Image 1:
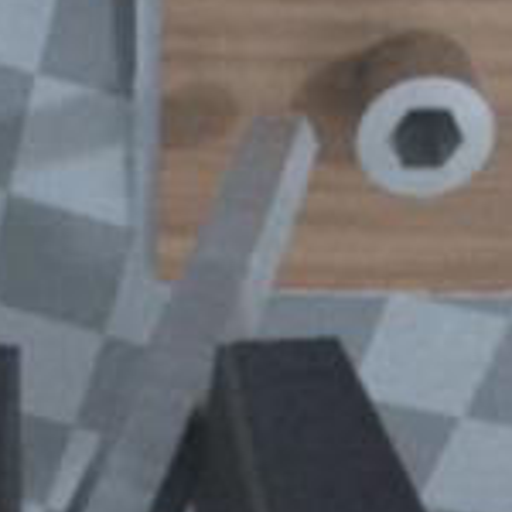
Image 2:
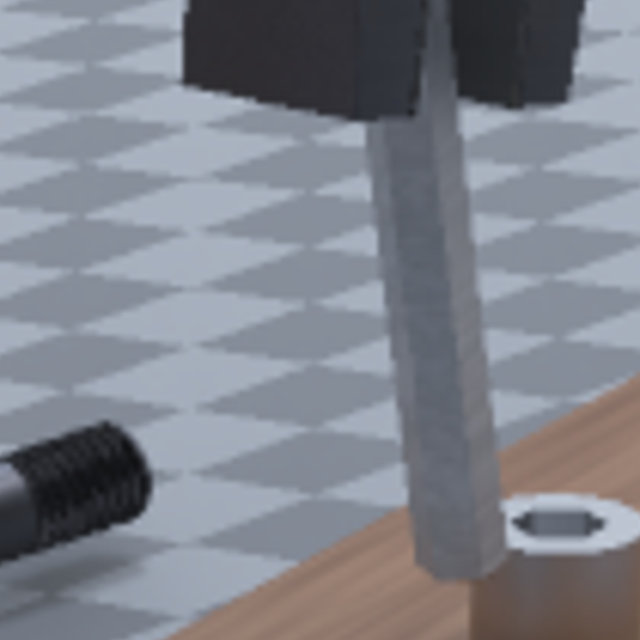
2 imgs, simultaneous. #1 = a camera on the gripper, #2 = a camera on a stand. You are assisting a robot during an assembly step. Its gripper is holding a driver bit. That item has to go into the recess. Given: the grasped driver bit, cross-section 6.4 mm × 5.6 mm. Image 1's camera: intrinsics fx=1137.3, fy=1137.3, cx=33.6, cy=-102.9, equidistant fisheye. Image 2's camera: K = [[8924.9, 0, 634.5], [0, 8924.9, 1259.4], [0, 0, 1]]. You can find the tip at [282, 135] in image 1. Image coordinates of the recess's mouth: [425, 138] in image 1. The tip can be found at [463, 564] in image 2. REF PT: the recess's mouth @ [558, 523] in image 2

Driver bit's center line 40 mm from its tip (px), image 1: [141, 477]
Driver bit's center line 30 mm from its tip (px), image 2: [417, 171]
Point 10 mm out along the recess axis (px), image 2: [561, 385]
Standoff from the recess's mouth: 1 mm
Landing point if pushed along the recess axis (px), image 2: [462, 574]
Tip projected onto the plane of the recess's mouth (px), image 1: [282, 131]
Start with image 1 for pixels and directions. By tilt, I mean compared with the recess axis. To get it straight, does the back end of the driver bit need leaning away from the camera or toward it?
Away from the camera
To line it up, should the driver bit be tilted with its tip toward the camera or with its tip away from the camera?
Tilt it 3° with its tip toward the camera.
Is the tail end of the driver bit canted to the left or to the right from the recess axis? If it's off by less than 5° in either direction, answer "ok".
Left
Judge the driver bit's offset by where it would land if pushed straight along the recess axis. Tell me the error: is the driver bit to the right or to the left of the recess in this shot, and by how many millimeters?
To the left, 12 millimeters
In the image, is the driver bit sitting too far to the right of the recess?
No
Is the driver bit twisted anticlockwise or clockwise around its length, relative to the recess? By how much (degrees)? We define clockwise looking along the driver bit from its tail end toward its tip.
Clockwise, 4°
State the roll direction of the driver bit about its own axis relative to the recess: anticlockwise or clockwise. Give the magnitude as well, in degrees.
Clockwise, 4°
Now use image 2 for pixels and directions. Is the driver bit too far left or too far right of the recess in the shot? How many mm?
Left, 7 mm
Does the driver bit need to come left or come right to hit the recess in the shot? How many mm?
Right, 7 mm
